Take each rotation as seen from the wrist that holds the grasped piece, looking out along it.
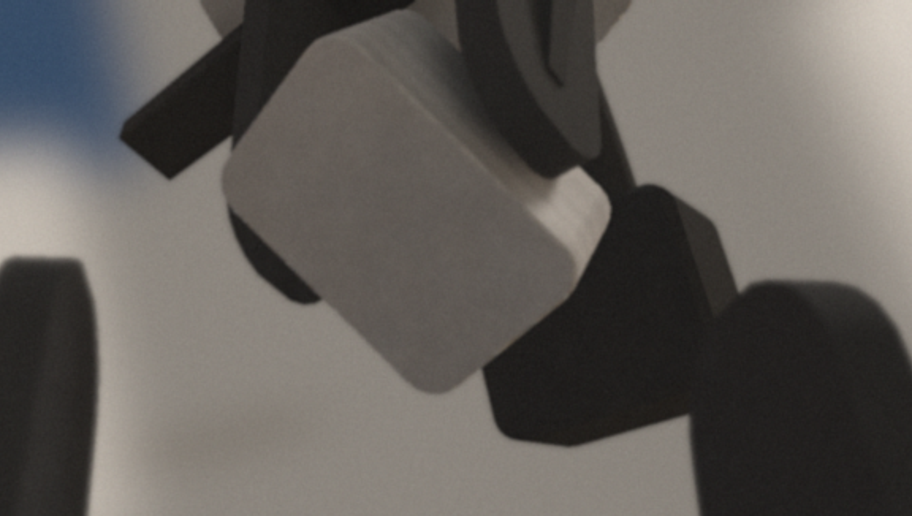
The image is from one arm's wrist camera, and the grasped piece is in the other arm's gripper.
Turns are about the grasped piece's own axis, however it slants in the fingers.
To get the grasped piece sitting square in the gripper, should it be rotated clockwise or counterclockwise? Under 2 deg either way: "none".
counterclockwise
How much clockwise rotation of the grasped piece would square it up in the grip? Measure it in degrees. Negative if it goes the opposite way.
-16
